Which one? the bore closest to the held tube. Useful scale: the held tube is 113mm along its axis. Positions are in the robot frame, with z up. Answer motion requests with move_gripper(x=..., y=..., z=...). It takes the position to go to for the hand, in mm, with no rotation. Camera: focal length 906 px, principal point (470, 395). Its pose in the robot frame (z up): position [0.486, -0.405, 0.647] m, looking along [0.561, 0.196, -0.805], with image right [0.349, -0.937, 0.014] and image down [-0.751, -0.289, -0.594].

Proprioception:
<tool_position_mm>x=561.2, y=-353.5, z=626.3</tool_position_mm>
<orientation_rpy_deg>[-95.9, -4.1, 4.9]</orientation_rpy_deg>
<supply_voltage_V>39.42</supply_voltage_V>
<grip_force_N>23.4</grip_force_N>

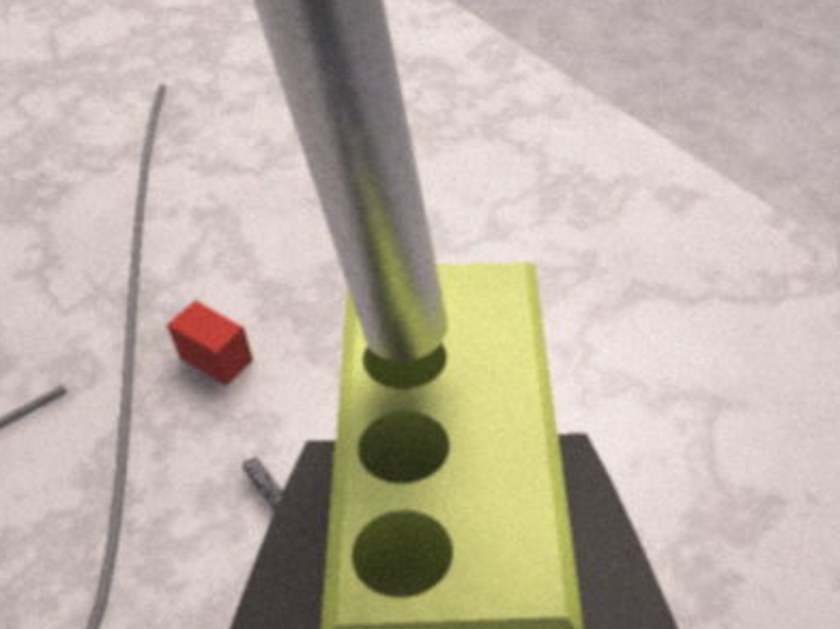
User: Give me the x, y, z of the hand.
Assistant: x=561.2, y=-353.5, z=626.3

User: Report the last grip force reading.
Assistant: 23.4 N

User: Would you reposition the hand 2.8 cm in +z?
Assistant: move_gripper(x=561.2, y=-353.5, z=654.3)
